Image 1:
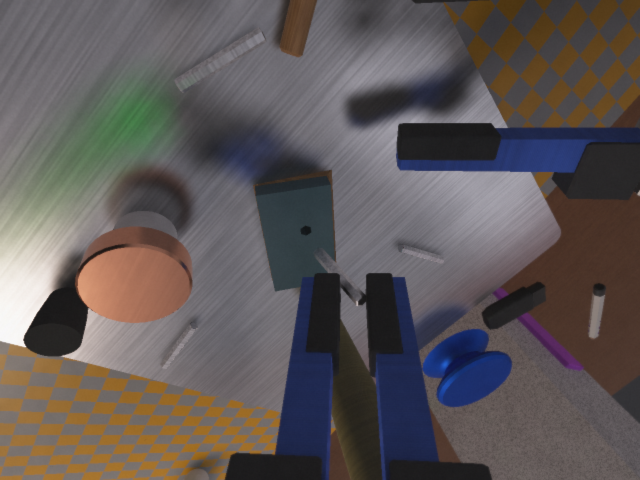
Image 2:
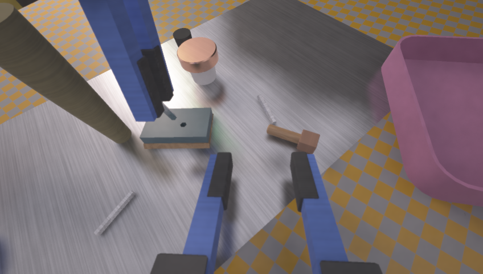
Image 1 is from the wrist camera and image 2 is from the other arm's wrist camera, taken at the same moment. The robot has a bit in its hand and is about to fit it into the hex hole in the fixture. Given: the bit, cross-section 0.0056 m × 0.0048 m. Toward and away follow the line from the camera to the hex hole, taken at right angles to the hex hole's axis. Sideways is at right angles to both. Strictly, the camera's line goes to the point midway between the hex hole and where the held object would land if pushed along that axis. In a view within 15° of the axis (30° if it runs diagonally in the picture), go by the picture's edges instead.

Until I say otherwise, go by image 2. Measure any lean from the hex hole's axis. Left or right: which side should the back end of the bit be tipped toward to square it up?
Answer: Right

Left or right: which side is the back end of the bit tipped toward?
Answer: Left

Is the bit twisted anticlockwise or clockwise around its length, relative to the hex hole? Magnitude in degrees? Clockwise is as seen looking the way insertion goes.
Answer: 0°

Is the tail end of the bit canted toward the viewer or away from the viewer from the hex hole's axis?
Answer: toward

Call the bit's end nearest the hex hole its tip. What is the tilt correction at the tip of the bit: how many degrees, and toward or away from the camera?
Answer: 15° toward the camera

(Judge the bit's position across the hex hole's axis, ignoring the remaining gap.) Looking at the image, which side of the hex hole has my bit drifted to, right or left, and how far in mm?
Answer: Left, 4.5 mm

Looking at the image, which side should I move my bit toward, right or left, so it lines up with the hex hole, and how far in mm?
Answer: Right, 4.5 mm

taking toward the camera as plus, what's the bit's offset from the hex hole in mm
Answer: +1.1 mm

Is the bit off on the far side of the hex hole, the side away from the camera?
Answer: No
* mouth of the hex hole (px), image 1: (305, 230)
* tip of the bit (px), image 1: (317, 251)
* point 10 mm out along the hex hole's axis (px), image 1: (309, 242)
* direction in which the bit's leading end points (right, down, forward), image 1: [-0.48, -0.51, 0.71]
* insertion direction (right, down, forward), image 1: [-0.19, -0.58, 0.79]
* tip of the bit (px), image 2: (173, 117)
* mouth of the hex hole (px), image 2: (183, 124)
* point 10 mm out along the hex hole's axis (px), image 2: (179, 117)
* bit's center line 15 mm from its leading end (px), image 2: (166, 110)
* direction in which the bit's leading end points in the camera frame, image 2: [0.08, 0.31, 0.95]
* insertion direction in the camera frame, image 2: [0.06, 0.59, 0.81]
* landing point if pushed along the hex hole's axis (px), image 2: (179, 127)
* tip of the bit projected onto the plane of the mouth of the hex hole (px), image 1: (312, 234)
